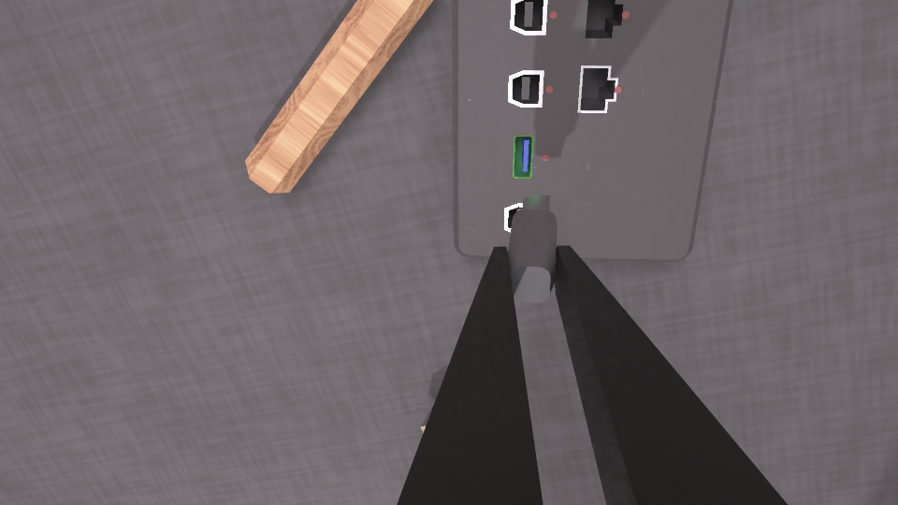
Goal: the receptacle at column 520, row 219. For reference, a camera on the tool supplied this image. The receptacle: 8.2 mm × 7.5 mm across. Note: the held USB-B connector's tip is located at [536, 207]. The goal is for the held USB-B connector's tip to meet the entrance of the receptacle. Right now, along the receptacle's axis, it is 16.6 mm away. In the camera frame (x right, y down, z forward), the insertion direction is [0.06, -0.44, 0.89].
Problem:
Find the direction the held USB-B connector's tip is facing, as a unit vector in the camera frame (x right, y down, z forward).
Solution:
[0.15, -0.53, 0.84]

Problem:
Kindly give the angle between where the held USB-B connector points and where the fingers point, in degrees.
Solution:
10 degrees

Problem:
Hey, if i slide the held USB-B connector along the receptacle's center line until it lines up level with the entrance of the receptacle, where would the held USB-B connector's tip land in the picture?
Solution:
[533, 186]

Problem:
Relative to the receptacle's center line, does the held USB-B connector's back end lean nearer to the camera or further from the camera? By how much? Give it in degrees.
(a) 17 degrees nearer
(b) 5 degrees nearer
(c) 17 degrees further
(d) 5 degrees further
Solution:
d

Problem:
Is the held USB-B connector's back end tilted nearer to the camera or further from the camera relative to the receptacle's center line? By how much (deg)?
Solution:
further, 5 degrees

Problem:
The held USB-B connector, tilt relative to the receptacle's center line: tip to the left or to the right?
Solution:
right

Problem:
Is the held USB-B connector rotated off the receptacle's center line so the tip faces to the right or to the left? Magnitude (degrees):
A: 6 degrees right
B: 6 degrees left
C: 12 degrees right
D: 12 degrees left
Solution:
A

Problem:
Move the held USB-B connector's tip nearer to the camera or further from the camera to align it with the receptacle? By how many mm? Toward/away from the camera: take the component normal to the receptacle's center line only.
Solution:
further, 10.3 mm

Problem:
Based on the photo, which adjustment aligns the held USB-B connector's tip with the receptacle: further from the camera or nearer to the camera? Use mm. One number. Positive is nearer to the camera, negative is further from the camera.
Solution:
-10.3
